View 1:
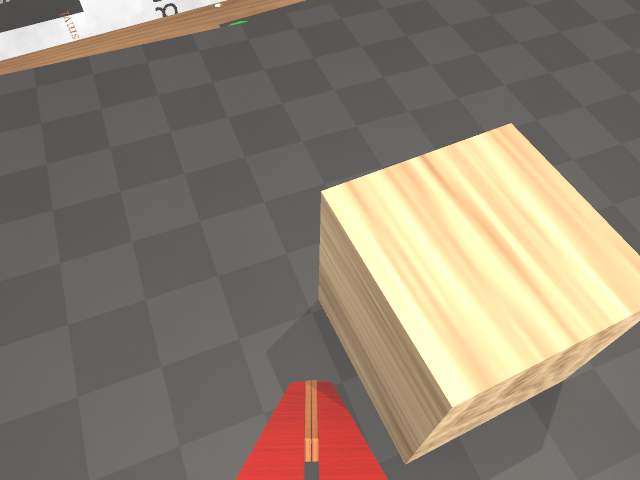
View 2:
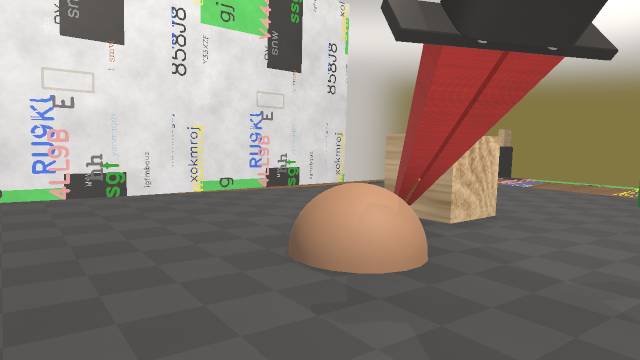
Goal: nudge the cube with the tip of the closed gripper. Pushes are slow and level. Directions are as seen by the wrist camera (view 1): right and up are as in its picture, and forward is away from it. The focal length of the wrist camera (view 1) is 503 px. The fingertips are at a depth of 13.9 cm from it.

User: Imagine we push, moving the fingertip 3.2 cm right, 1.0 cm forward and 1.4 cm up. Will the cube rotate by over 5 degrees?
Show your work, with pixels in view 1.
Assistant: The push goes from (311, 389) to (420, 333).
In view 1, it goes mostly right.
The center of mass is at (457, 296). Projected to the push's height, it's at (443, 323).
The push's line passes through the center of mass.
Pushing right, through the center of mass, slides it with almost no turn.
Answer: No.
